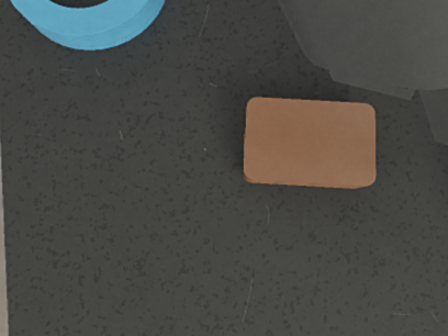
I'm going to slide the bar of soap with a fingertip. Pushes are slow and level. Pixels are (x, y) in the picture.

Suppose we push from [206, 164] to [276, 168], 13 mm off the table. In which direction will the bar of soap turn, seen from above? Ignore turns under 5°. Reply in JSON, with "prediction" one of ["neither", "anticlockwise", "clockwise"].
{"prediction": "anticlockwise"}
